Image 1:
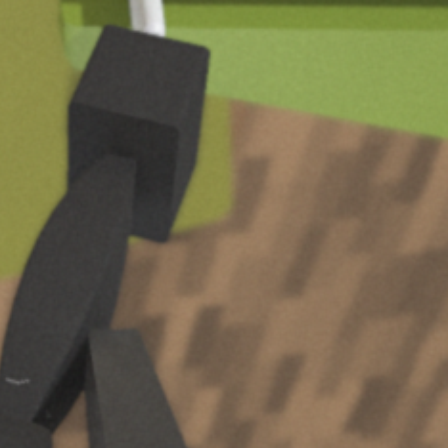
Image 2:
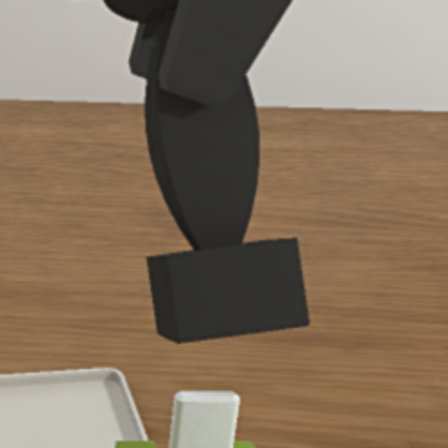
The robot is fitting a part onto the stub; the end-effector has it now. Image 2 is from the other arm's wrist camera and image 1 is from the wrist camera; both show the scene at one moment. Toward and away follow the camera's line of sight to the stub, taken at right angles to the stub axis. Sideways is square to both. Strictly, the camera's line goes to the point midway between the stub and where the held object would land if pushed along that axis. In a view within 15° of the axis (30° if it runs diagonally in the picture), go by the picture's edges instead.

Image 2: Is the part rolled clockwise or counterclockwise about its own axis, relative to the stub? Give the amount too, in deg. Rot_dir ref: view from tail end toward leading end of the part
0°

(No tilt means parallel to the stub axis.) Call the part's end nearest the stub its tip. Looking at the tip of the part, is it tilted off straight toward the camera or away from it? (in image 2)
Toward

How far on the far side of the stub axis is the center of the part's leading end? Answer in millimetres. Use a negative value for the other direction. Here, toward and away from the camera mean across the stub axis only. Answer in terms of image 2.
2

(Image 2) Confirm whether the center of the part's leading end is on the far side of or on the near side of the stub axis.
Far side

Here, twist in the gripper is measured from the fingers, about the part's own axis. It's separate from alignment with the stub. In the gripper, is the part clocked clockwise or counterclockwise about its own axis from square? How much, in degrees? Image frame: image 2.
Counterclockwise, 2°

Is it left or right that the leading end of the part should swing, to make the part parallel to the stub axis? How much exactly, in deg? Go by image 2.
Left, 15°
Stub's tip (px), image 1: (152, 61)
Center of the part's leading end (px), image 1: (152, 97)
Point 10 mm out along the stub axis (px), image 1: (159, 114)
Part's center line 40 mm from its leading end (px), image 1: (33, 384)
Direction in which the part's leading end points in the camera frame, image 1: [0.32, -0.79, 0.53]
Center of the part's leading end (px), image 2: (229, 330)
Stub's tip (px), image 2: (207, 393)
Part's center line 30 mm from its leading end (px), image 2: (199, 127)
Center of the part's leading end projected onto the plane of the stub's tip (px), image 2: (221, 390)
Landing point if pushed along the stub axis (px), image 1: (146, 43)

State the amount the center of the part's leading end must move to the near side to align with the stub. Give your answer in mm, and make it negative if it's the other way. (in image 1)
-3

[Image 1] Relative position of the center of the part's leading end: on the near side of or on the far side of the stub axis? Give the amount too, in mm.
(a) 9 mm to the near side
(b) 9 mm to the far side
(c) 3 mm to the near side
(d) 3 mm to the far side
c
